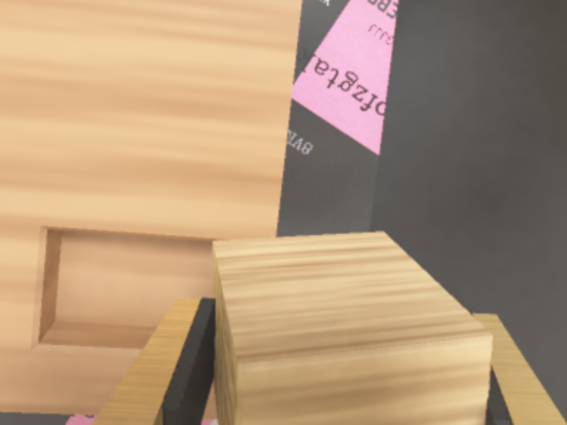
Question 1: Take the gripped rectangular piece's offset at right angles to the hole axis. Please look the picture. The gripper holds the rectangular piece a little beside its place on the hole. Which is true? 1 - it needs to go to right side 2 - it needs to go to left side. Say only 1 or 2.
2
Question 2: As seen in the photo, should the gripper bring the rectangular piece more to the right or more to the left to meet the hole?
It should bring it more to the left.
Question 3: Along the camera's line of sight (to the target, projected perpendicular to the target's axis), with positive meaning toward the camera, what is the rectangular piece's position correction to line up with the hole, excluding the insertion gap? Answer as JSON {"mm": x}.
{"mm": -14}
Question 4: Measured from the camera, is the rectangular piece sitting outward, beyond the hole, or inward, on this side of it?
Inward
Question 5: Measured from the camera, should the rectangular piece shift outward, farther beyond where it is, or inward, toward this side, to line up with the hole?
Outward
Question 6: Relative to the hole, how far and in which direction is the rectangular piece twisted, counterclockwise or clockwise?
It's twisted 4° counterclockwise.
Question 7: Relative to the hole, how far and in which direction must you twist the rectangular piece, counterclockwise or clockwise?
Twist it 4° clockwise.
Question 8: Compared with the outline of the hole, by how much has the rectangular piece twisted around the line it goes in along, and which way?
Anticlockwise, 4°.
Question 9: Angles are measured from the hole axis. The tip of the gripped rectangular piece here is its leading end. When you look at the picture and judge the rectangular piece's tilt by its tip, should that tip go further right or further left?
The tip should go further right.
